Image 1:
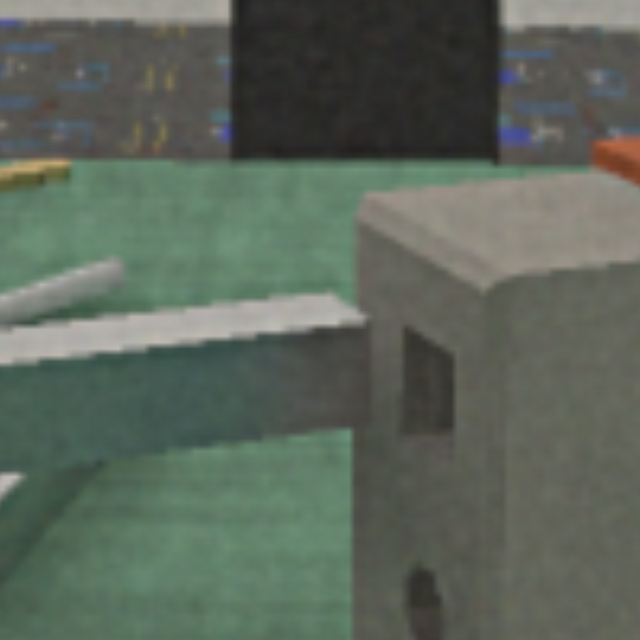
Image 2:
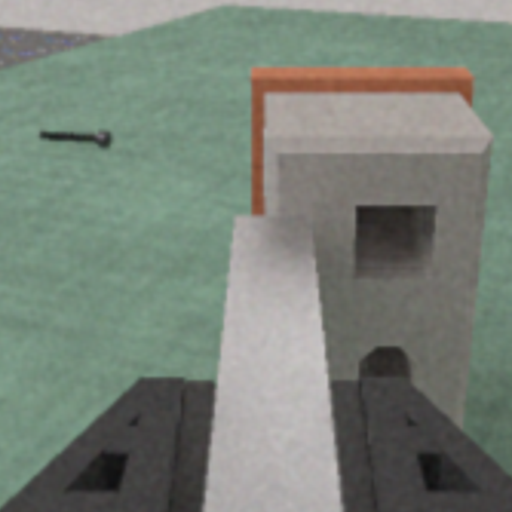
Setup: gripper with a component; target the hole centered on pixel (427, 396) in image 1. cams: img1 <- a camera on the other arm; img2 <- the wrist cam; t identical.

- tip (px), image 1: (349, 358)
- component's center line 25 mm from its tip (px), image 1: (68, 393)
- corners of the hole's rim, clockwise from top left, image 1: (402, 322), (454, 355), (452, 472), (401, 436)
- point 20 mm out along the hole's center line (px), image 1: (196, 427)
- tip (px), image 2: (272, 250)
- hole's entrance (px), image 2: (394, 242)
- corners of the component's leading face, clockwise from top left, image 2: (235, 216), (310, 216), (309, 284), (236, 284)
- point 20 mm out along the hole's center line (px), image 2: (417, 314)
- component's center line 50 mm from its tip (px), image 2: (272, 506)
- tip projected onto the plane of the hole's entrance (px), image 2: (272, 250)
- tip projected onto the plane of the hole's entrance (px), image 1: (351, 358)

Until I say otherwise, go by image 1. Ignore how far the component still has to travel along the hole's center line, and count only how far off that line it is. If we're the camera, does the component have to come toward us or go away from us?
toward us
